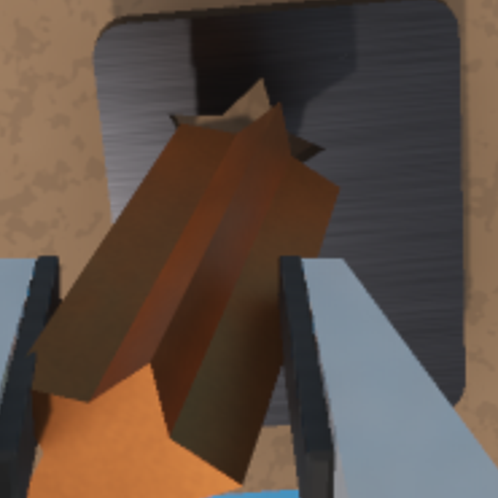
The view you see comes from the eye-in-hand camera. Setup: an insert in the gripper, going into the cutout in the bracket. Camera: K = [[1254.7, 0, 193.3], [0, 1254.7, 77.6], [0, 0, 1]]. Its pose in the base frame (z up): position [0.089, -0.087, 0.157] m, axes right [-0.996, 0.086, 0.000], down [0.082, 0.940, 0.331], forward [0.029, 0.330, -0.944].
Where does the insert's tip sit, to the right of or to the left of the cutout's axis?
Right
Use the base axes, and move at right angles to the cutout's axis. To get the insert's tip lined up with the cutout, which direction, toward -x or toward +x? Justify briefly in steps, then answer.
Move to the right ≈ -0.9 mm, along [-1.00, -0.02, 0.00]
Move further from the camera ≈ 2.4 mm, along [-0.02, 1.00, 0.00]
x: -0.9 × -1.0 + 2.4 × -0.02 = 0.9 mm
Final answer: +x
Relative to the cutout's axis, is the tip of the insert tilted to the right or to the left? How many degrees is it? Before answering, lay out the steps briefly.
Tip at [251, 178]
50 mm back along its center line: [117, 455]
If it were straight, that would be at [280, 449]
The difference has a component of 164.3 px to the left
At about 13.2 px/mm, that's 164.3 / 13.2 = 12.4 mm
Its rear end leans asin(12.4 / 50) = 14° that way, so its tip points to the right
Final answer: Right, 14°
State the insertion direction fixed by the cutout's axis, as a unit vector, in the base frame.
[0.00, 0.00, -1.00]
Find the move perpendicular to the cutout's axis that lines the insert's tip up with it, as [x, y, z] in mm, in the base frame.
[0.9, 2.4, 0.0]
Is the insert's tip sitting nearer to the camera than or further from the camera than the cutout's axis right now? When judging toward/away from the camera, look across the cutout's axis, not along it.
Nearer
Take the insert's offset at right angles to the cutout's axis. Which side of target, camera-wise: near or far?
Near.
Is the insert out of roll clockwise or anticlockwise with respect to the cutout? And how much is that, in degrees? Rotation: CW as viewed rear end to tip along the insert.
Clockwise, 5°
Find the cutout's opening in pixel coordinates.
[241, 155]
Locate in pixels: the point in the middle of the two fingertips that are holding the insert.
[169, 286]
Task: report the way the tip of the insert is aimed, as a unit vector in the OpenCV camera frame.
[0.25, -0.35, 0.90]
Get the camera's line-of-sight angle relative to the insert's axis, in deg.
28°
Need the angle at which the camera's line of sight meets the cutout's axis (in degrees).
23°
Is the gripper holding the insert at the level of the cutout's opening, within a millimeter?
No
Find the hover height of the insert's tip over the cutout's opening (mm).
12.4 mm
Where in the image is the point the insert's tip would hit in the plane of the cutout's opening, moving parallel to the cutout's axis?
[246, 136]
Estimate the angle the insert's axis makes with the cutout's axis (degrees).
14°
